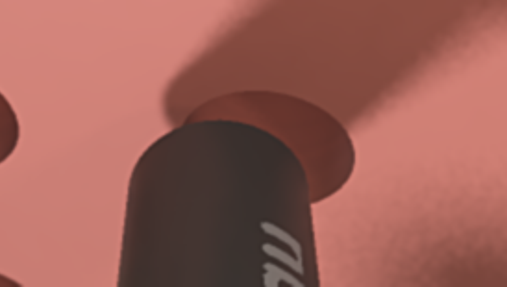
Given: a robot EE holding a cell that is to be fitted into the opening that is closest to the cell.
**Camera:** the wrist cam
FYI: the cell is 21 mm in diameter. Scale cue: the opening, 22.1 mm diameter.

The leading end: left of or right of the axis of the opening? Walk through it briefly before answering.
Leading end at (218, 194), opening at (265, 152)
Gap along the axis ≈ 9.8 mm
Pushed straight in, it lands at (228, 128)
Its miss has a component of 40.2 px left
Scale that way ≈ 8.12 px/mm
Offset = 40.2 / 8.12 = 5.0 mm
Answer: Left

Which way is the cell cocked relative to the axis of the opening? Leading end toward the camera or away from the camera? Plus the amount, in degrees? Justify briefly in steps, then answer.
If it were straight, the cell would be seen about 53° from end-on
It's seen about 38° from end-on
Its rear end leans 53 - 38 = 15° toward the camera, so its leading end points away from the camera
Answer: Away, 15°

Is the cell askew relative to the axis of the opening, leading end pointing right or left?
Left

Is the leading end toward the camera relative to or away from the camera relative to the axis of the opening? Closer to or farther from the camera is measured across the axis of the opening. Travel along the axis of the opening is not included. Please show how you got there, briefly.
Leading end at (218, 194), opening at (265, 152)
Gap along the axis ≈ 9.8 mm
Pushed straight in, it lands at (228, 128)
Its miss has a component of 18.0 px toward the camera
Scale that way ≈ 5.35 px/mm
Offset = 18.0 / 5.35 = 3.4 mm
Answer: Toward

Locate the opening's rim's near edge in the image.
(275, 92)

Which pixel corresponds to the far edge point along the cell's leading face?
(211, 266)

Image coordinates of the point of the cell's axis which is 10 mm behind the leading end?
(218, 254)

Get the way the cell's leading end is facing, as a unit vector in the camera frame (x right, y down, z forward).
[0.00, -0.36, 0.93]
